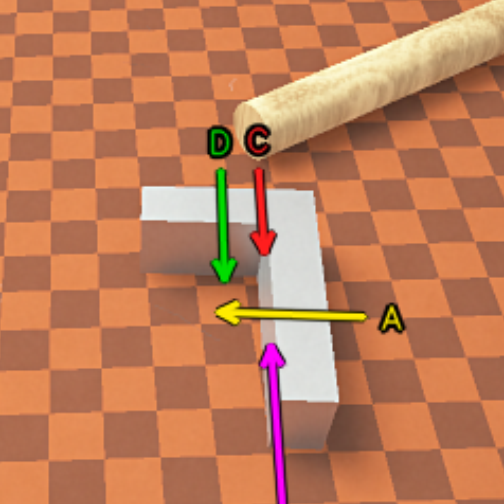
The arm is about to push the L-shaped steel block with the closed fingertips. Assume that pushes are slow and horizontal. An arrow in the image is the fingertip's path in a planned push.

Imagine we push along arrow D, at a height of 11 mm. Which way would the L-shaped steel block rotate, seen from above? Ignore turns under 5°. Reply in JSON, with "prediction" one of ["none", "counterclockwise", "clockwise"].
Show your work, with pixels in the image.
The push goes from [220, 171] to [224, 278].
In the image, it goes mostly down.
The center of mass is at [260, 284]. Projected to the push's height, it's at [259, 292].
The push's line passes left of the center of mass.
Pushing down, left of the center of mass, turns it counterclockwise.
Answer: {"prediction": "counterclockwise"}
